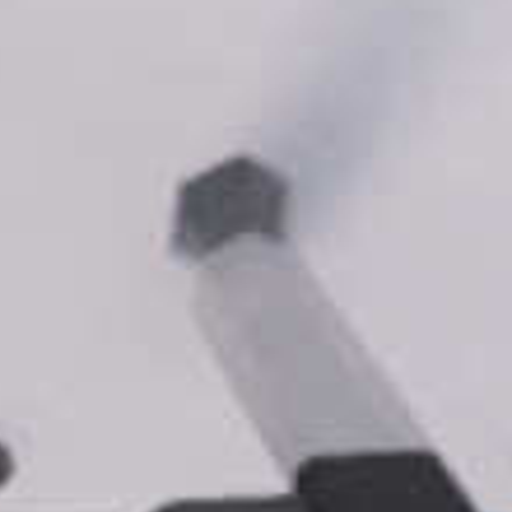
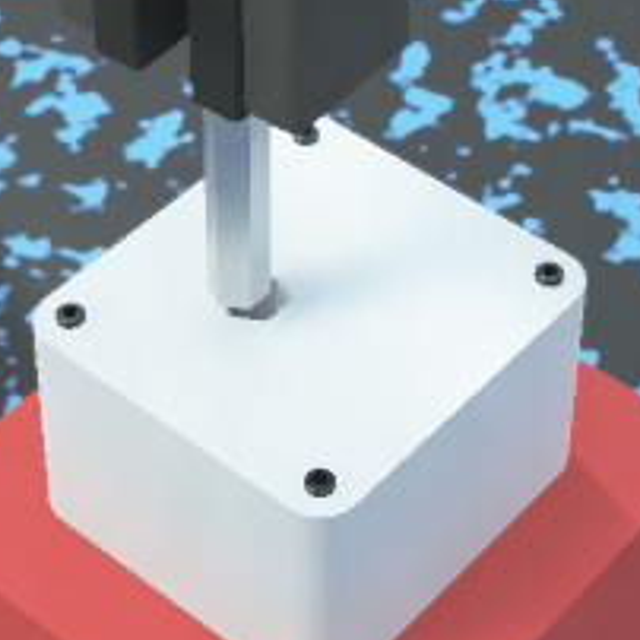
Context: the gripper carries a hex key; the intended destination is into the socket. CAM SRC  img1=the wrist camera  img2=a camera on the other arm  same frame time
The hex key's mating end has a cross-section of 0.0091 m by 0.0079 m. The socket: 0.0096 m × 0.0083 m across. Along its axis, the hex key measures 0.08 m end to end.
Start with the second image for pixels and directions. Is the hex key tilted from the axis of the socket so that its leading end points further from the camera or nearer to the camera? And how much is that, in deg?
0°

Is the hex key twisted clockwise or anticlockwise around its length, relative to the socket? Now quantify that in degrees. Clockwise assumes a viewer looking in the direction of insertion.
anticlockwise, 2°

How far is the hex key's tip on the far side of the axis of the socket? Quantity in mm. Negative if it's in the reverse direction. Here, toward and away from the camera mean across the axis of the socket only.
-2.9

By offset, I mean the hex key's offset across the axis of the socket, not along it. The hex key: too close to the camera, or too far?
Too close
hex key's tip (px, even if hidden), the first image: [244, 284]
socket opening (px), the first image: [233, 218]
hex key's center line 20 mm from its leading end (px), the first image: [327, 413]
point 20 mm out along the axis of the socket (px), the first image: [312, 337]
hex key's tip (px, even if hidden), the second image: [239, 290]
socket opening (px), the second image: [254, 294]
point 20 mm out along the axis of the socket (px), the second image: [253, 190]
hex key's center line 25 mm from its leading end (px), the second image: [237, 157]
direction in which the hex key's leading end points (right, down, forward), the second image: [-0.01, 0.79, 0.61]
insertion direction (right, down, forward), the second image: [0.00, 0.80, 0.61]
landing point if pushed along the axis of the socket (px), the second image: [239, 309]
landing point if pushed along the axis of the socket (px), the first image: [231, 263]

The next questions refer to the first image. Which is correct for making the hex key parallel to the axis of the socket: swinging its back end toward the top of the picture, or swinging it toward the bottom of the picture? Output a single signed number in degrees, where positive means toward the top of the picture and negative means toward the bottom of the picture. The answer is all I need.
0
